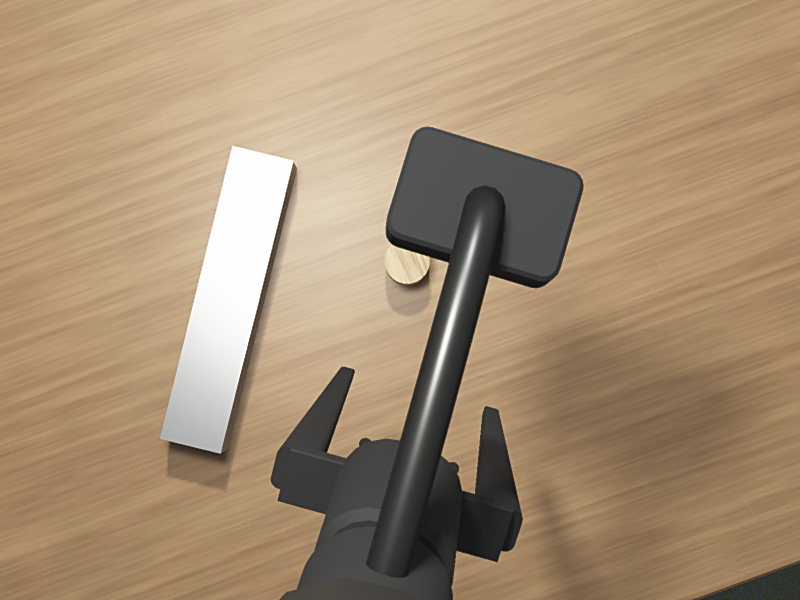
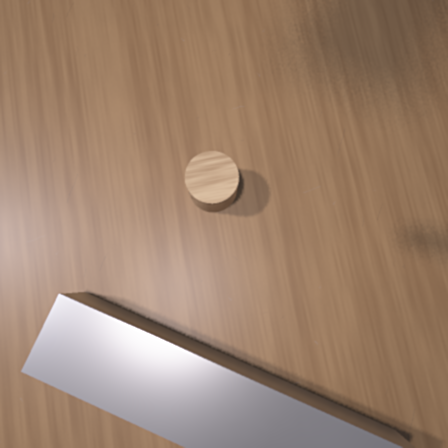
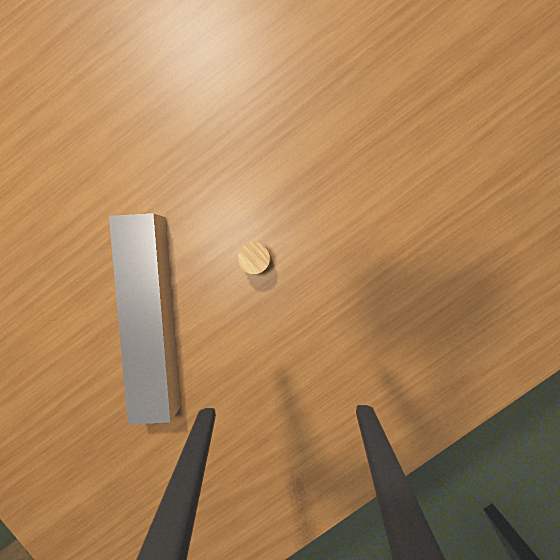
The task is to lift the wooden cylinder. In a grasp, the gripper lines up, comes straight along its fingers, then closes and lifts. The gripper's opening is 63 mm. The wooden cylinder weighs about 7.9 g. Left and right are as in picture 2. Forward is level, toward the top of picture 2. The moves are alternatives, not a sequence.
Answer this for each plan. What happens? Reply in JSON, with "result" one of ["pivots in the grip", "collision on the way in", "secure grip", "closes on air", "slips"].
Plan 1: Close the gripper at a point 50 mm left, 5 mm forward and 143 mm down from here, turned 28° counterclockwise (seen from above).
{"result": "closes on air"}
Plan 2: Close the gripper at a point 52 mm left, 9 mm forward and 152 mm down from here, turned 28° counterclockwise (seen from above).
{"result": "closes on air"}
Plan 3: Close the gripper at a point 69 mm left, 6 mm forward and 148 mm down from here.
{"result": "secure grip"}
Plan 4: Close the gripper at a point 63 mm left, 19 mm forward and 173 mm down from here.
{"result": "collision on the way in"}
